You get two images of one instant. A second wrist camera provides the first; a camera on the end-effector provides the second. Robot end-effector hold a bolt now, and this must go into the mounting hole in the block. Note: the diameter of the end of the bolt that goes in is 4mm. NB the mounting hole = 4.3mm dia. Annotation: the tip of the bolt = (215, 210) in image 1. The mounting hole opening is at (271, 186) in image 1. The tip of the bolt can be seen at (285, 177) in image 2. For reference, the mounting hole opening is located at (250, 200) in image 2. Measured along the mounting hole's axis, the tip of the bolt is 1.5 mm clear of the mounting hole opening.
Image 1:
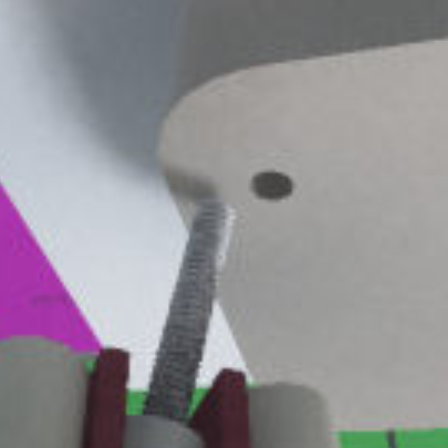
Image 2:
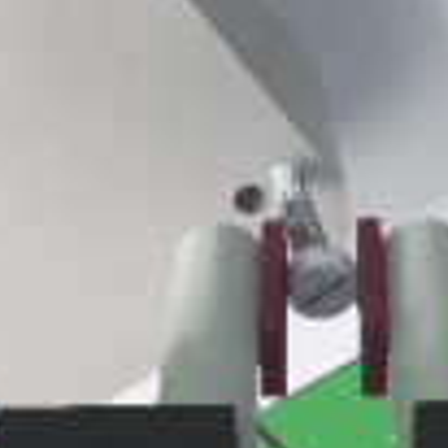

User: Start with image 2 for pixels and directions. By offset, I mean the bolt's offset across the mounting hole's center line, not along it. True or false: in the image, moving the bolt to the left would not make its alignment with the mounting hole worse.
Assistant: True
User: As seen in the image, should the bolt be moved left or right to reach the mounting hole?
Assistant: Left
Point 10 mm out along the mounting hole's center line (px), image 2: (253, 248)
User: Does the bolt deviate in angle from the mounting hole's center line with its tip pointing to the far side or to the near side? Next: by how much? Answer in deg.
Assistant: 5° to the far side
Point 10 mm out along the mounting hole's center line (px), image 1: (269, 271)
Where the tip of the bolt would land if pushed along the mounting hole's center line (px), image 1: (216, 198)
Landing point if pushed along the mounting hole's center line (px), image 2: (284, 170)
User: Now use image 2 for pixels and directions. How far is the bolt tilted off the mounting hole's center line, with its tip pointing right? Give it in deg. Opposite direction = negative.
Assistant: -6
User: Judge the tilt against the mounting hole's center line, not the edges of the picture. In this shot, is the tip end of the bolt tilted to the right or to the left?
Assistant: It's tilted to the left.
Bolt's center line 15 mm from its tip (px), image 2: (307, 239)
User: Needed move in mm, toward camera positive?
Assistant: -3.9 mm
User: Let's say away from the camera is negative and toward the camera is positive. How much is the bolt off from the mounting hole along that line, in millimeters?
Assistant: +3.9 mm
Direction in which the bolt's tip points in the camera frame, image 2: [-0.16, -0.55, 0.82]
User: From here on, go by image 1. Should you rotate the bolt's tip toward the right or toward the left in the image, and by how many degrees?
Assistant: Toward the left, 7°
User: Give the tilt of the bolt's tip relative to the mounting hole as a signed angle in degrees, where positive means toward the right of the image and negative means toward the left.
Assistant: +7°
